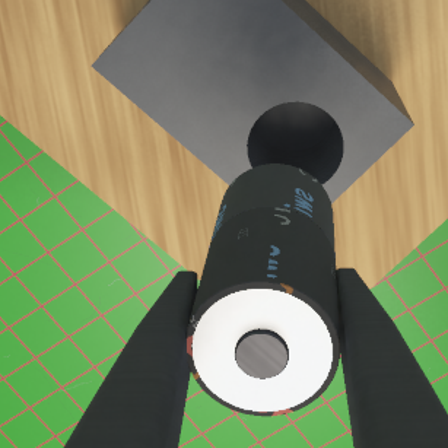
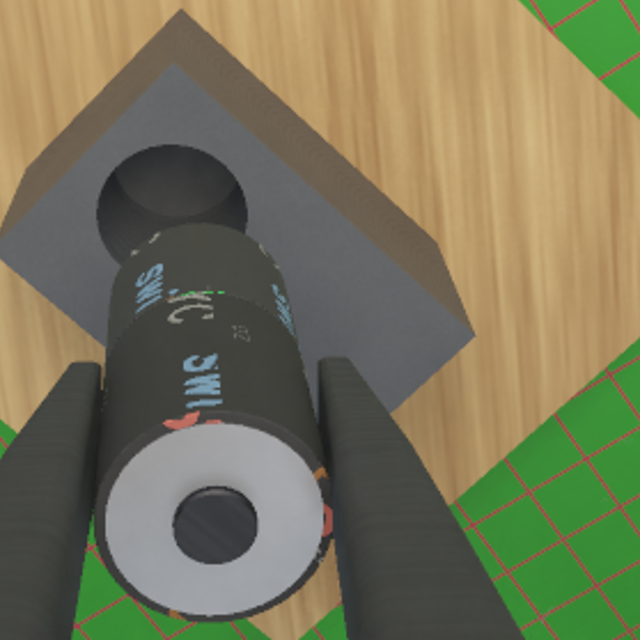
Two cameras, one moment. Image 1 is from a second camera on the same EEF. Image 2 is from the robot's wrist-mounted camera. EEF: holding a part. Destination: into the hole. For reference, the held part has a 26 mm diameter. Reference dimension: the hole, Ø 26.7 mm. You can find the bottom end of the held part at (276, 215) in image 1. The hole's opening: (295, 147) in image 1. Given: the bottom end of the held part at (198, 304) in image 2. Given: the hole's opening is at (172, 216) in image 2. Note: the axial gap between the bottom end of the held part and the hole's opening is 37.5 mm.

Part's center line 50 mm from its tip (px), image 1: (262, 351)
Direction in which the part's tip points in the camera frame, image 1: [0.05, -0.25, 0.97]
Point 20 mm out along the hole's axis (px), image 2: (167, 264)
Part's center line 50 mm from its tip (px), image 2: (215, 521)
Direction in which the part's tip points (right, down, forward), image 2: [-0.05, -0.24, 0.97]
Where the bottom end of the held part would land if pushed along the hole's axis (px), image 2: (202, 205)
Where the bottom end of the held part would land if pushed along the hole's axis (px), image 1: (275, 154)
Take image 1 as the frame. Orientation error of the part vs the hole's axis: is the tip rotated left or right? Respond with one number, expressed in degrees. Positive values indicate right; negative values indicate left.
+3
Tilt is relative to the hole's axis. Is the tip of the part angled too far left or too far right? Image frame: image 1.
Too far right
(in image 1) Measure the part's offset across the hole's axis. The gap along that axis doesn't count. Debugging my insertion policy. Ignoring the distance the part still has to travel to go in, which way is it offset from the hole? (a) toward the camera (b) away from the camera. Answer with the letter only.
b
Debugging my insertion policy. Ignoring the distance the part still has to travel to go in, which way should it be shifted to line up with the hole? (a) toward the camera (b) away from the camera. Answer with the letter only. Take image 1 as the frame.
a
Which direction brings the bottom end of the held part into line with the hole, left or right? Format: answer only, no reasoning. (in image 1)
Right
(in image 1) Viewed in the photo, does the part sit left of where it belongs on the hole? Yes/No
Yes
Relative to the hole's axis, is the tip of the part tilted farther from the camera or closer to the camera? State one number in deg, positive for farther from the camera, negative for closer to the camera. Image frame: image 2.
0
